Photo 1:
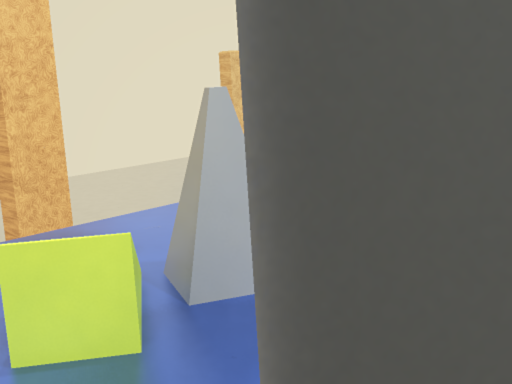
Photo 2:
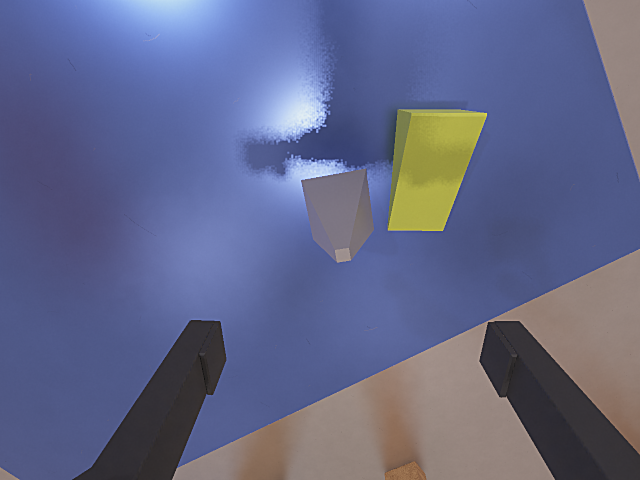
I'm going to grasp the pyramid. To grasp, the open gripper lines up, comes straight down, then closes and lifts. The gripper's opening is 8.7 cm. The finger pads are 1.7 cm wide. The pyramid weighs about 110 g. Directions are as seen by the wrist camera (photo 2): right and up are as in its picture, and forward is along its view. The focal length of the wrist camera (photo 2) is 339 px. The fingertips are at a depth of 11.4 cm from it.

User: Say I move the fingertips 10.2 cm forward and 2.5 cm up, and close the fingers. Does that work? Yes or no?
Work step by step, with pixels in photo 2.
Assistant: Open fingertips: (269, 253) and (406, 253)
Their height above the table: 9.1 cm
Way in: clear.
The fingers overlap it by 0.8 cm from their tips.
Width at the pads: 1.4 cm
Once gripped, the pads press on it about 15° from head-on.
Weight: about 110 g
Center of mass: (339, 216), 0.0 cm horizontally from the middle of where it's gripped
The pads can hold that.
Answer: Yes

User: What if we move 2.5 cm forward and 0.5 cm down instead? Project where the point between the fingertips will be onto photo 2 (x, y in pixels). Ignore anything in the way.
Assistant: (346, 334)

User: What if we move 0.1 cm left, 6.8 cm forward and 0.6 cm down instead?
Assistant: (338, 314)

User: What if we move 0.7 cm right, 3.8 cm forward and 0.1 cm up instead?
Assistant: (360, 313)

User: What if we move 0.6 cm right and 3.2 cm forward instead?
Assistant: (359, 319)

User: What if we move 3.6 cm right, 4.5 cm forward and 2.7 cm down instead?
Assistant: (420, 370)

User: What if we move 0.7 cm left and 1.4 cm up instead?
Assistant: (330, 300)

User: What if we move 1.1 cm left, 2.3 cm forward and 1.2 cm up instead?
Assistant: (318, 295)

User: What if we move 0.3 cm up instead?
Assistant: (352, 333)
